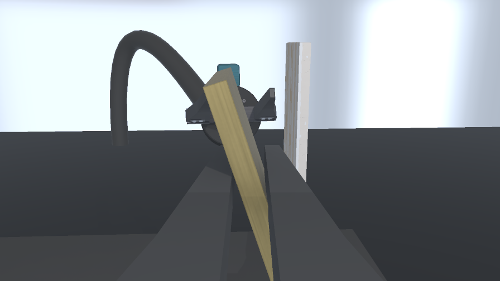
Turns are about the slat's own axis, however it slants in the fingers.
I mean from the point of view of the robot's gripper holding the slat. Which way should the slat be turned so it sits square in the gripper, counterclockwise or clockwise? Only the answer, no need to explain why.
Clockwise
